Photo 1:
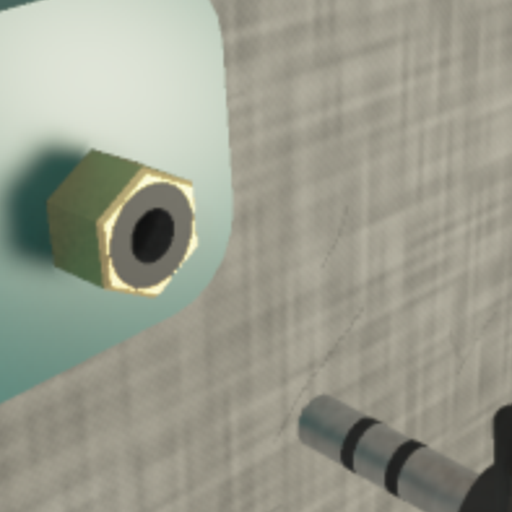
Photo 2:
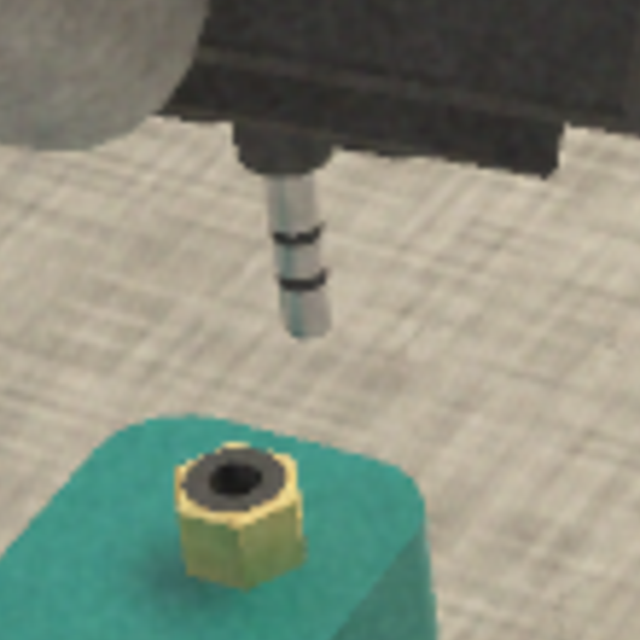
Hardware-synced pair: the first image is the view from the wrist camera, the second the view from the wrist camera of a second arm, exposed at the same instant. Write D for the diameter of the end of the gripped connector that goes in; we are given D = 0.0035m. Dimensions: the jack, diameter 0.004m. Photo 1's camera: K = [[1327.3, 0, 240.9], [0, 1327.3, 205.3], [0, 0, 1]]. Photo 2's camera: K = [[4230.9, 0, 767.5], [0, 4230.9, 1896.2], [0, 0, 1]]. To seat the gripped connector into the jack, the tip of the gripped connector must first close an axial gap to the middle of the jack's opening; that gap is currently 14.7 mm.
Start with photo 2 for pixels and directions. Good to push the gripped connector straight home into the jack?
No. Swing the gripped connector's tail end 2.4 deg away from the camera, pivoting on its tip. Shift the gripped connector 7 mm left and 5 mm away from the camera. Then guide it straight in.
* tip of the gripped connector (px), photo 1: (310, 416)
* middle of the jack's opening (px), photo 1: (152, 235)
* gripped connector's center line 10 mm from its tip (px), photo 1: (433, 483)
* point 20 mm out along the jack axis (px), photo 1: (378, 325)
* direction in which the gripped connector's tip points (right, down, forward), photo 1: [-0.69, -0.28, 0.67]
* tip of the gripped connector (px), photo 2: (308, 329)
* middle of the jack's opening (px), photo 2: (234, 480)
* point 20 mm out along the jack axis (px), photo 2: (196, 230)
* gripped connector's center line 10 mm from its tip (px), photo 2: (292, 201)
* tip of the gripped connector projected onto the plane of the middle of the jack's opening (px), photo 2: (332, 510)
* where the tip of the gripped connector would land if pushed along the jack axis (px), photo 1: (157, 343)
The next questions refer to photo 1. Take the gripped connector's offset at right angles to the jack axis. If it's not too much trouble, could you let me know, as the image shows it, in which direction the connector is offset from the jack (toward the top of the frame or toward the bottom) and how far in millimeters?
Toward the bottom of the frame, 7 mm
